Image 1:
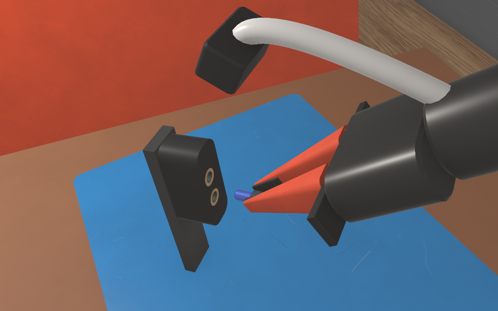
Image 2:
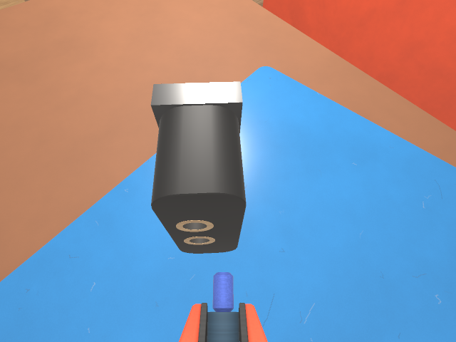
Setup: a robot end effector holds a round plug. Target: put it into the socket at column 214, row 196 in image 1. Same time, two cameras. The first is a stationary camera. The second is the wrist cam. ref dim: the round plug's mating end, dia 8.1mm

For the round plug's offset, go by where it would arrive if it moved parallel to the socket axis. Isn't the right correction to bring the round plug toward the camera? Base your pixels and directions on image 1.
Yes
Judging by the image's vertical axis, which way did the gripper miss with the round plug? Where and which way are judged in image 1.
Up
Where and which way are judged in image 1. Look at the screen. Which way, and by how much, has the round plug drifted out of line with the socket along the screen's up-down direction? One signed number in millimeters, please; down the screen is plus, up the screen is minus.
-5 mm
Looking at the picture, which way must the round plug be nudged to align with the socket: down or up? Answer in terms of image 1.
Down
